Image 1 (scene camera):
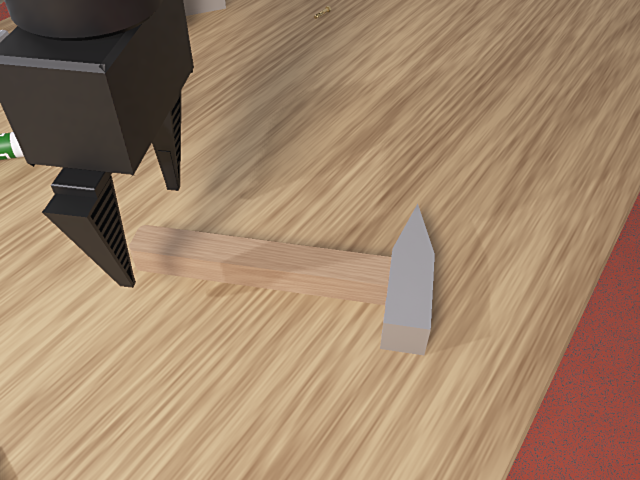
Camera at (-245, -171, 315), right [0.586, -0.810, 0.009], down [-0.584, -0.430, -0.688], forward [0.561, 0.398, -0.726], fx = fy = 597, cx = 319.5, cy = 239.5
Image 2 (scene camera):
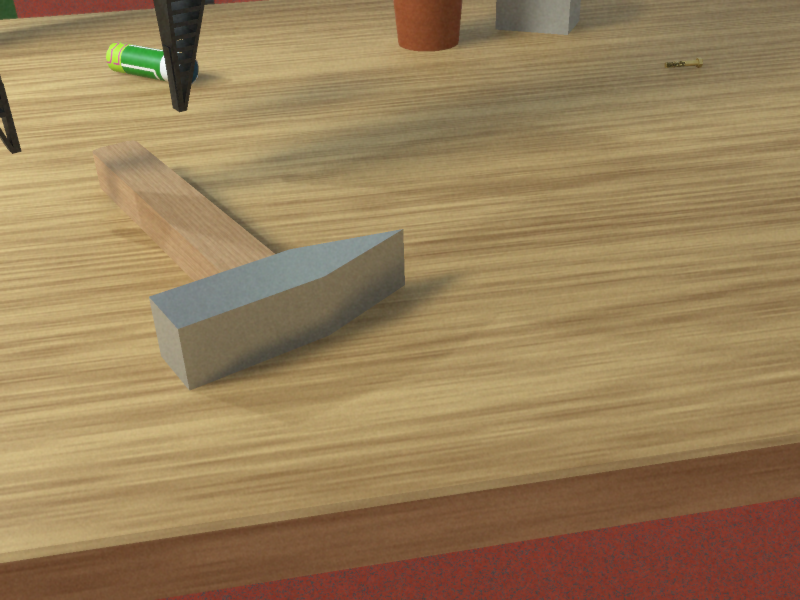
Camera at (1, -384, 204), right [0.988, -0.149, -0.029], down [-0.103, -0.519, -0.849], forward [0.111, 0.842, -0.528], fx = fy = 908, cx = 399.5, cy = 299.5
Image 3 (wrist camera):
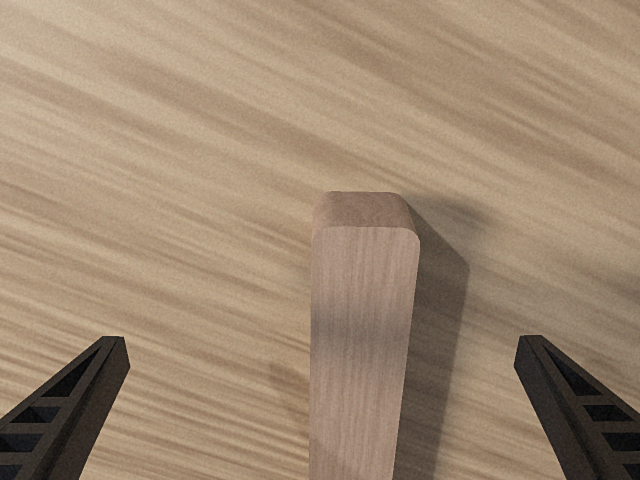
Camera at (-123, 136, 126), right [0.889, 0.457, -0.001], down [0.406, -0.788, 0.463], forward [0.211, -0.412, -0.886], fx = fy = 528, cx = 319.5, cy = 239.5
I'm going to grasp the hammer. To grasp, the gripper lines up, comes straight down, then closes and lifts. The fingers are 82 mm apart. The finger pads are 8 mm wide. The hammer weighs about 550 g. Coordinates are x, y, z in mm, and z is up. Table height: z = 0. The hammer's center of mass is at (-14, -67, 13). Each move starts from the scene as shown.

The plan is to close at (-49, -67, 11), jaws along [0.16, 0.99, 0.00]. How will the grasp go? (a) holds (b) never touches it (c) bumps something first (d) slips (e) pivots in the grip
c

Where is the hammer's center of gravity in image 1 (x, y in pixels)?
(394, 282)

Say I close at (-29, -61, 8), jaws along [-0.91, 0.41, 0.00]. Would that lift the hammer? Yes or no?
No
